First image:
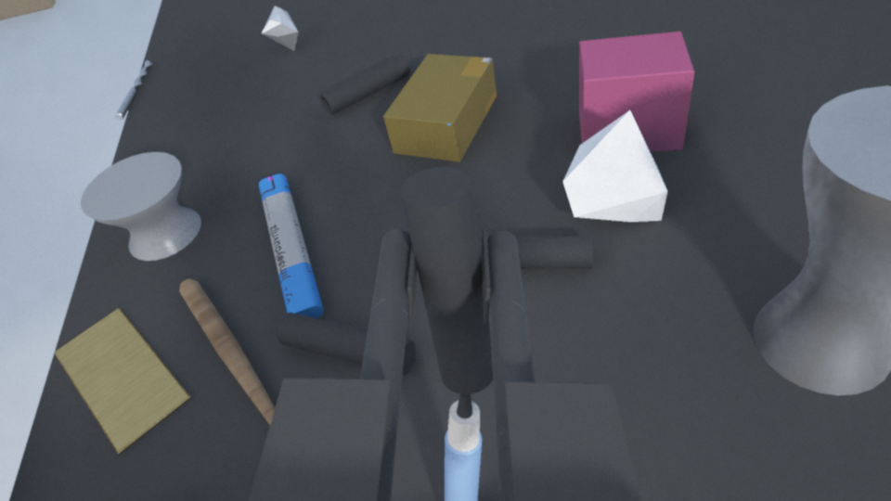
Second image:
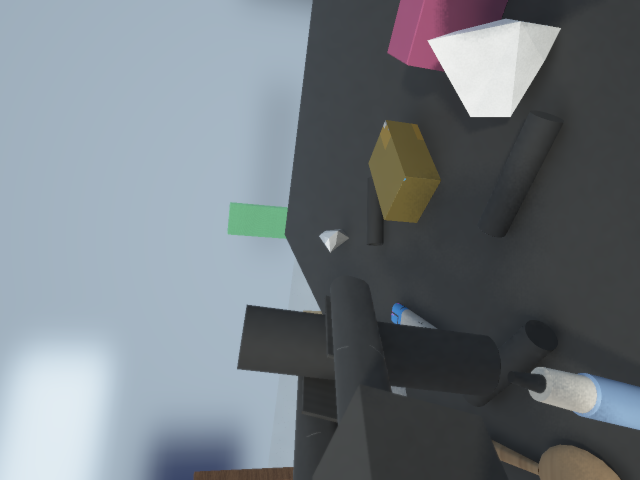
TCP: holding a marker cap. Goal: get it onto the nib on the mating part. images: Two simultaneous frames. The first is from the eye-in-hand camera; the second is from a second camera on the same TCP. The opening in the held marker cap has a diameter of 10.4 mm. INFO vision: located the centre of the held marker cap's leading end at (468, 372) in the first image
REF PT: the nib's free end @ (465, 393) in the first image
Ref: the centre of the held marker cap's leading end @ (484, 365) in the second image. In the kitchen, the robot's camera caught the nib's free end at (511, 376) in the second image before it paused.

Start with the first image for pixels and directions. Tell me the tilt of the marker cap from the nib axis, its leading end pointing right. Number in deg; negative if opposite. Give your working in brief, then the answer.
Leading end at (468, 372)
50 mm back along its center line: (440, 216)
If it were straight, that would be at (475, 215)
The difference has a component of 34.3 px left
At about 4.89 px/mm, that's 34.3 / 4.89 = 7.0 mm
Its back end leans asin(7.0 / 50) = 8° that way, so its leading end points right
Answer: 8
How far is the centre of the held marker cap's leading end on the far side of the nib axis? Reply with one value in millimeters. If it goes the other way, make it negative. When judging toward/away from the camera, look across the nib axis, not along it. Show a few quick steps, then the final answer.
The first image: leading end at (468, 372), nib at (465, 393)
The second image: leading end at (484, 365), nib at (511, 376)
Let g be the gap along the axis, d the offset away from the first image's camera, and s the offset to the right in the first image
s ≈ 0.4 mm
In the first image it looks 5.2 mm out along the axis: 0.61 g + 0.8 d = 5.2
In the second image it looks -1.1 mm across the axis (down is positive): -0.62 d - 0.78 s = -1.1
Solving: g = 6.9 mm, d = 1.3 mm
Answer: 1.3
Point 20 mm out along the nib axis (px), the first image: (467, 341)
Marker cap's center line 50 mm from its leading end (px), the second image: (275, 340)
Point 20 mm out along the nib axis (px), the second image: (436, 358)
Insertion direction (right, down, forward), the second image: [0.95, 0.27, 0.18]
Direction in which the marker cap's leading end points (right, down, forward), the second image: [0.98, 0.15, 0.12]
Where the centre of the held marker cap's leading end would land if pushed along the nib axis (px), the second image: (509, 371)
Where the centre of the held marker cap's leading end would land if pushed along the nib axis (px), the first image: (467, 389)
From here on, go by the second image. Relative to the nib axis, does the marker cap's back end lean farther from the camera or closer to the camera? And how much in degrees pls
Farther, 5°
